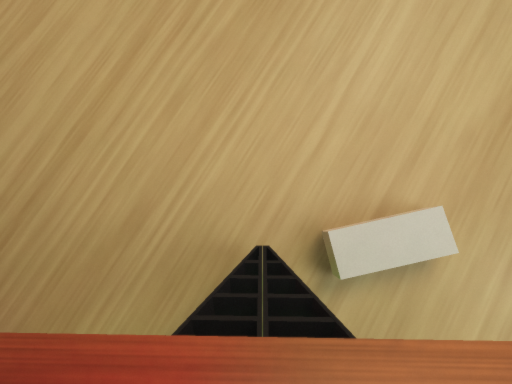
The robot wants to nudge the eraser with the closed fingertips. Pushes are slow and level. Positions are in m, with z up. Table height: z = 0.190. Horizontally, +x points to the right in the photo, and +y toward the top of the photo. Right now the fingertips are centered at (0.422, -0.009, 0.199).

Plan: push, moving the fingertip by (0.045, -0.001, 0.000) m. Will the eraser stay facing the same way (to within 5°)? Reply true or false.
false

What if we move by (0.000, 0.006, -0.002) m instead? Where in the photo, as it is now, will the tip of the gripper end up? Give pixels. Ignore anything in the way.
(262, 242)
